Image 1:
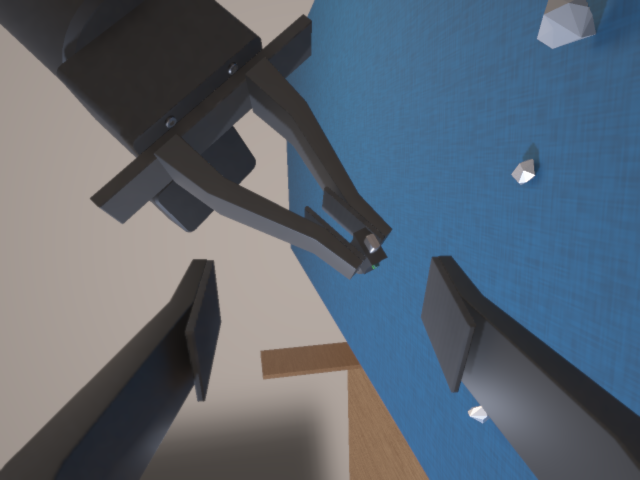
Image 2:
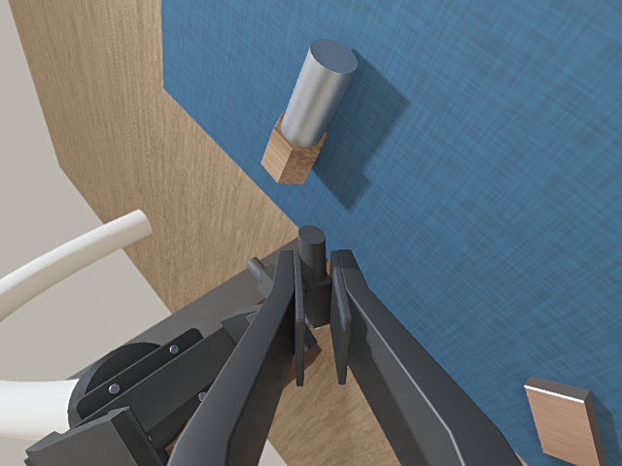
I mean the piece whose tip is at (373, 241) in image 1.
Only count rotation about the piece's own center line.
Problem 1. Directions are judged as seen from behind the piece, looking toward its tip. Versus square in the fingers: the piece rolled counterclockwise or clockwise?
counterclockwise
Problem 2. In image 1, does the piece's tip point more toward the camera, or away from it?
toward
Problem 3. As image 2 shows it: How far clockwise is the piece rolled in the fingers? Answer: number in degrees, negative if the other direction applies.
-19
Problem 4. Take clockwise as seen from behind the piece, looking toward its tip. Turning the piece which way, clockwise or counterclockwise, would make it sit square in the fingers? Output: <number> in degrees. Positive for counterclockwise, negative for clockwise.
-19
